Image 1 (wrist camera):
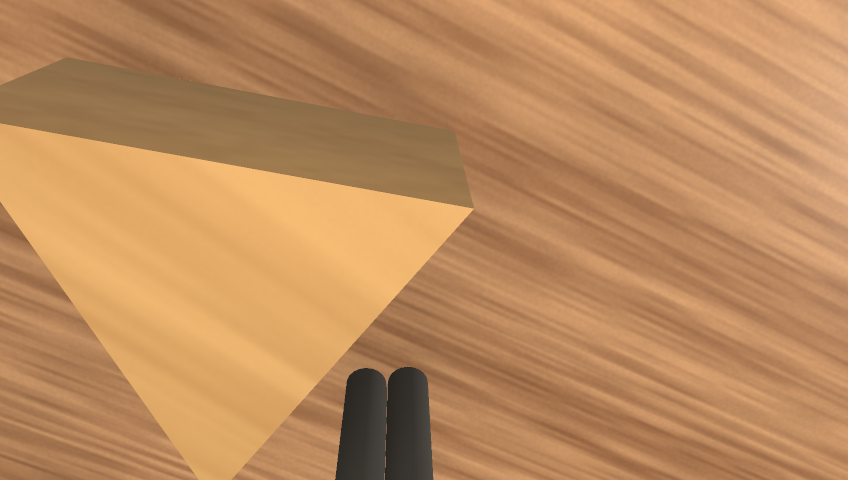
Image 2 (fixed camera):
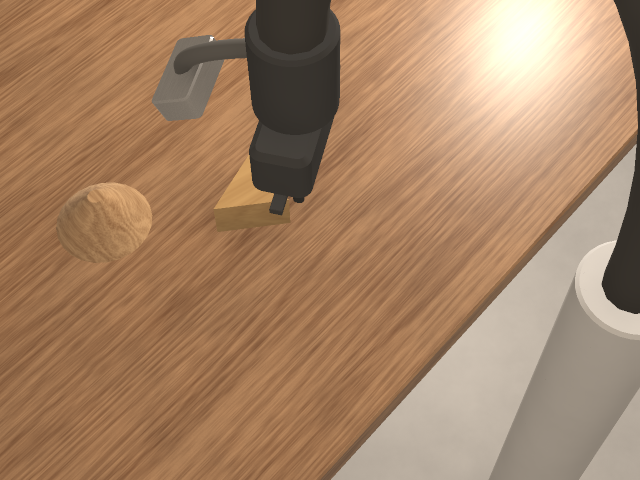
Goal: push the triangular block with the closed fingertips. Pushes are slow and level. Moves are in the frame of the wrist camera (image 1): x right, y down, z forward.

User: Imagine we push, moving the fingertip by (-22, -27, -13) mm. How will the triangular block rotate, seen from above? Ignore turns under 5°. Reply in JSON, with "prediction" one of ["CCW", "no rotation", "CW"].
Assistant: {"prediction": "CW"}

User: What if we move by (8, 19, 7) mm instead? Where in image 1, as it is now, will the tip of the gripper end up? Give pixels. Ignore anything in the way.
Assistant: (433, 478)
